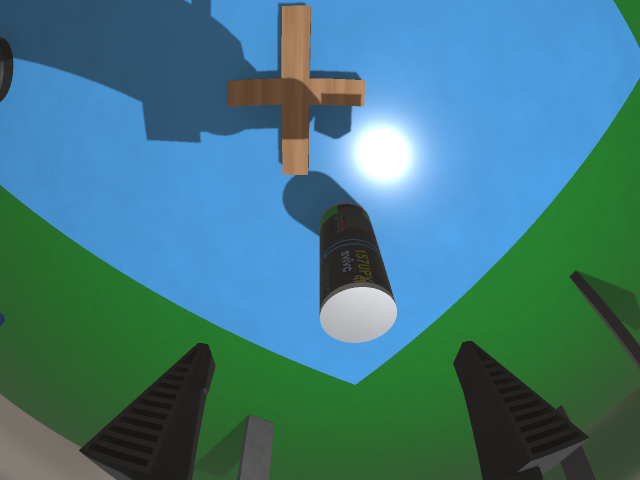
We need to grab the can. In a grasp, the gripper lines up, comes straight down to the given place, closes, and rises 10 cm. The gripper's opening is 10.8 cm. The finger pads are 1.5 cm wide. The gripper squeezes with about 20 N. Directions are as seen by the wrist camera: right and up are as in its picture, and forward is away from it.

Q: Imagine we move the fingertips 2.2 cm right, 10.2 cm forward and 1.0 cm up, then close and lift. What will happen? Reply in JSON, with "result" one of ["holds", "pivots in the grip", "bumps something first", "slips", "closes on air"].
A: {"result": "holds"}
